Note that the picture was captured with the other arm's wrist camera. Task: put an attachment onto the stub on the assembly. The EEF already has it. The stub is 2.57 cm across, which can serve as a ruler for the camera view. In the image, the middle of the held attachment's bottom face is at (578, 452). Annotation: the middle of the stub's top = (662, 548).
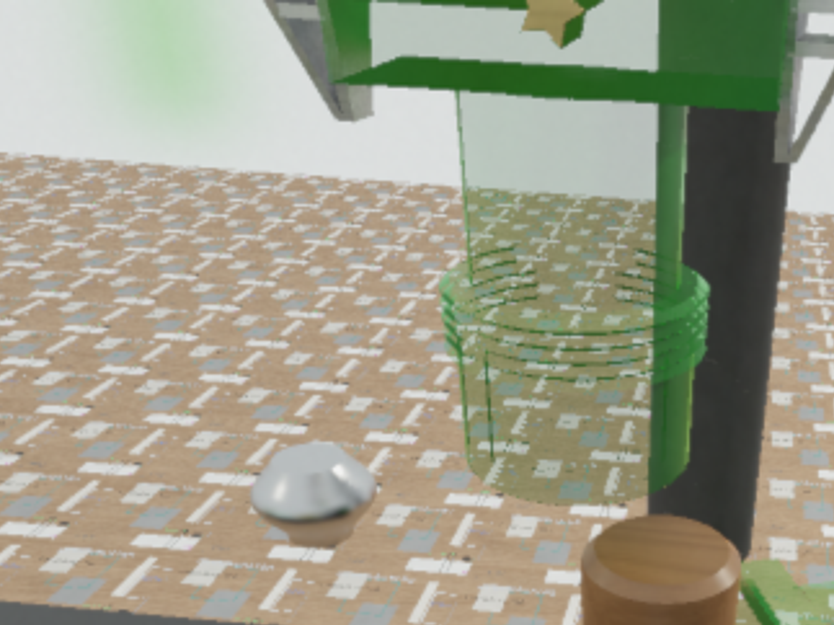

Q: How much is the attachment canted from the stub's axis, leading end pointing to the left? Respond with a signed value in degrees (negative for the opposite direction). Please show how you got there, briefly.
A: Leading end at (578, 452)
50 mm back along its center line: (572, 111)
If it were straight, that would be at (577, 109)
The difference has a component of 3.8 px to the left
At about 7.59 px/mm, that's 3.8 / 7.59 = 0.5 mm
Its upper end leans asin(0.5 / 50) = 1° that way, so its leading end points to the right
So: -1
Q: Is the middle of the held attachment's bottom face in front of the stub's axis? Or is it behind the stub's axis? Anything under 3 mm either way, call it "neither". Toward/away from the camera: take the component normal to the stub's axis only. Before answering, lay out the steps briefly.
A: Leading end at (578, 452), stub at (662, 548)
Gap along the axis ≈ 11.5 mm
Pushed straight on, it lands at (578, 514)
Its miss has a component of 31.1 px away from the viewer
Scale that way ≈ 3.07 px/mm
Offset = 31.1 / 3.07 = 10.1 mm
So: Behind
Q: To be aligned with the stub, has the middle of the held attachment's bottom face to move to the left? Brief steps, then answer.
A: Leading end at (578, 452), stub at (662, 548)
Gap along the axis ≈ 11.5 mm
Pushed straight on, it lands at (578, 514)
Its miss has a component of 84.3 px to the left
Scale that way ≈ 6.14 px/mm
Offset = 84.3 / 6.14 = 13.7 mm
So: No
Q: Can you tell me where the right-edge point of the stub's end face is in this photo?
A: (729, 549)
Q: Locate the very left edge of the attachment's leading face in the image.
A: (467, 449)
